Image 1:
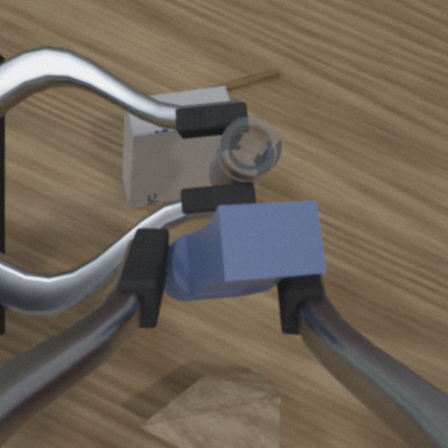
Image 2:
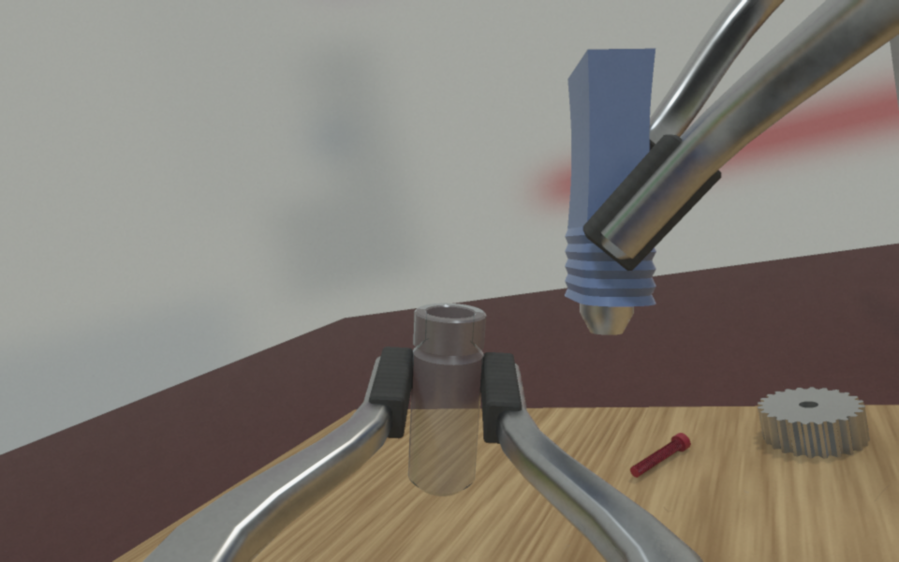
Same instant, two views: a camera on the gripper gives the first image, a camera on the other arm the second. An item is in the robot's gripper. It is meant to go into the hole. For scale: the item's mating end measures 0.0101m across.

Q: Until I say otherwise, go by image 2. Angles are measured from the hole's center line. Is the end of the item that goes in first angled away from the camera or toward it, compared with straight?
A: toward

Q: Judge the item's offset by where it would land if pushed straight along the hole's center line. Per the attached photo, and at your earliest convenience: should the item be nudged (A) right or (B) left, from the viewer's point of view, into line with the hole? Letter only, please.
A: B

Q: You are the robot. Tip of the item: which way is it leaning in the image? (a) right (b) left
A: a

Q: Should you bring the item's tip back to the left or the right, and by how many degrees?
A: The left, 5°

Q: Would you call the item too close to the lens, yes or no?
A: Yes

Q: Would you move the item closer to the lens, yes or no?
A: No

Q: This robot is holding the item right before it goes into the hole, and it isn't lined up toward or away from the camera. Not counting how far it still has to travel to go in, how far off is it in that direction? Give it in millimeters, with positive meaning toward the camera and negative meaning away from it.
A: +9 mm
